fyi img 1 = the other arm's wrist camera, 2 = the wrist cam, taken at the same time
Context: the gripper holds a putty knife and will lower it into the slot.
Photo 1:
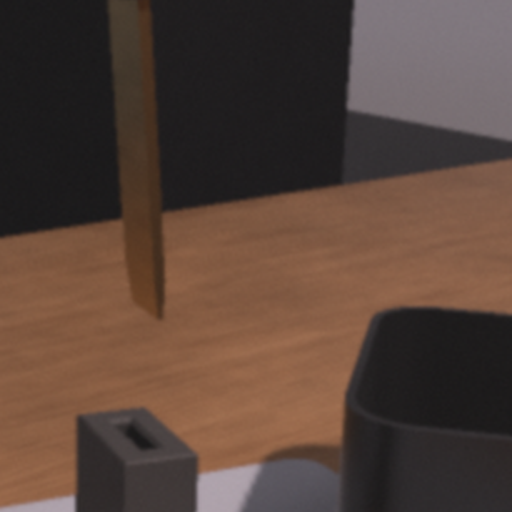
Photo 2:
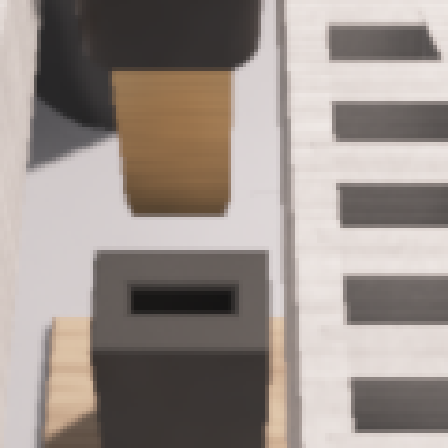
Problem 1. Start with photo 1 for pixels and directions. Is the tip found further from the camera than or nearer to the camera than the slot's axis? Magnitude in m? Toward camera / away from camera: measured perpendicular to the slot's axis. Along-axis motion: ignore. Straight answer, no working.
Further, 0.001 m
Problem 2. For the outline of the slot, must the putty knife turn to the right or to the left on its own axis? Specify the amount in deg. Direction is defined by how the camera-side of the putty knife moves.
0°
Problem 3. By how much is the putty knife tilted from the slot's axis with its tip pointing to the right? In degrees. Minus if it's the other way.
5
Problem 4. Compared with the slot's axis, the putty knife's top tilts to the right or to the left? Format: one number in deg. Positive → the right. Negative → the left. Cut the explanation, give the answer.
-5
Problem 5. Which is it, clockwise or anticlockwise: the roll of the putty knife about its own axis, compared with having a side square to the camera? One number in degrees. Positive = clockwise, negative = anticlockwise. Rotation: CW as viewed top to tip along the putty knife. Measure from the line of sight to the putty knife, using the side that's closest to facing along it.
-21
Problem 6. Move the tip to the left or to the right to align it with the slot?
Left
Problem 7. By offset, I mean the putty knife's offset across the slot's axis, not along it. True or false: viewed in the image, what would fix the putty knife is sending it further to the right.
False
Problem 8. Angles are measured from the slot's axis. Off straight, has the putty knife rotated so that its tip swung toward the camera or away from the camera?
Away from the camera
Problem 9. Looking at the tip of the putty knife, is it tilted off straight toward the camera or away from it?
Away
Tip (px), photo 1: [147, 310]
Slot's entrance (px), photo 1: [136, 433]
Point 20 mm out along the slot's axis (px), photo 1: [138, 337]
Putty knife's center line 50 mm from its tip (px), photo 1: [131, 52]
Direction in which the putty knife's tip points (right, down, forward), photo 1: [0.03, 0.94, 0.33]
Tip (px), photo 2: [178, 213]
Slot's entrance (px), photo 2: [180, 298]
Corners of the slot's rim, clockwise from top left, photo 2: [129, 287], [232, 287], [233, 310], [128, 310]
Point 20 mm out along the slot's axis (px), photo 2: [178, 241]
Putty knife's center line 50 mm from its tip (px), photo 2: [173, 66]
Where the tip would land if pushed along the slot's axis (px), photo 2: [181, 288]
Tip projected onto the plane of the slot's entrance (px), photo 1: [143, 432]
